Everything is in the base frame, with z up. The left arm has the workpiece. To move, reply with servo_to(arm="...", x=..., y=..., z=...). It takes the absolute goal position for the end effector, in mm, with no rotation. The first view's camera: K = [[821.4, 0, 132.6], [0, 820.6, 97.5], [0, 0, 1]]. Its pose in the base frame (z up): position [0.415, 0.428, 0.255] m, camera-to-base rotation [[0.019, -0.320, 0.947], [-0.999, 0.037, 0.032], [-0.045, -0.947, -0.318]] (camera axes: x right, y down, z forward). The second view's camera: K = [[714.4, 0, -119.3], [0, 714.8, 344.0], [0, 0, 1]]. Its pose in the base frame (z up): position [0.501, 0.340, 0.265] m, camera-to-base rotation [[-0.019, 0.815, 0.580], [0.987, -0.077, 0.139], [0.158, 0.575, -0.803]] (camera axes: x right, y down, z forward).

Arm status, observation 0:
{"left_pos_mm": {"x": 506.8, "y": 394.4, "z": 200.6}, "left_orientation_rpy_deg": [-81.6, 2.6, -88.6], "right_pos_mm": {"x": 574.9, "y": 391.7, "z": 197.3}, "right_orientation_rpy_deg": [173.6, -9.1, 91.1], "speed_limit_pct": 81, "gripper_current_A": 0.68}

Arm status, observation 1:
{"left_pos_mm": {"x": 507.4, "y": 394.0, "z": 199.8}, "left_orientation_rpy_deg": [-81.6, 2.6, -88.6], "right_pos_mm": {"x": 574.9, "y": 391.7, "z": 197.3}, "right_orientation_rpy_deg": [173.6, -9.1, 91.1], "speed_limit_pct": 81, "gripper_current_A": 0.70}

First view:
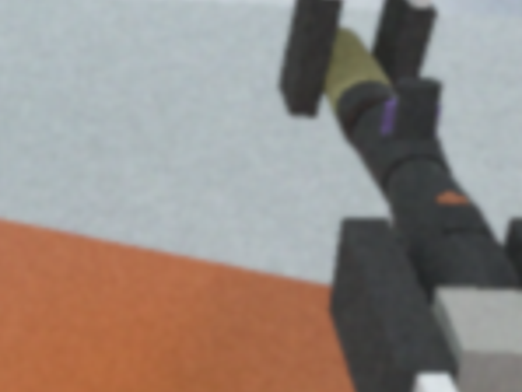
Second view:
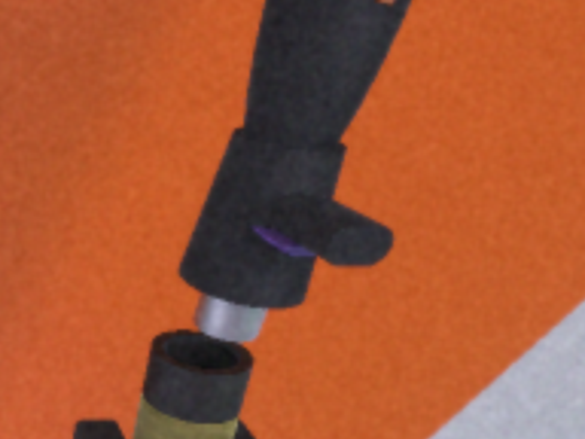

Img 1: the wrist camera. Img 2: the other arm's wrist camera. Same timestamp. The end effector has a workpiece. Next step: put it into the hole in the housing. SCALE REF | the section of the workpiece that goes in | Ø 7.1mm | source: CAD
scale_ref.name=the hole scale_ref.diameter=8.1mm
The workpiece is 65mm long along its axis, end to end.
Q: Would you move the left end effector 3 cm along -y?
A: servo_to(arm="left", x=507.4, y=364.0, z=199.8)
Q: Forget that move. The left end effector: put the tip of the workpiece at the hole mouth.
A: servo_to(arm="left", x=512.8, y=394.3, z=197.0)
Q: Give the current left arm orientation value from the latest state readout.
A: [-81.6, 2.6, -88.6]
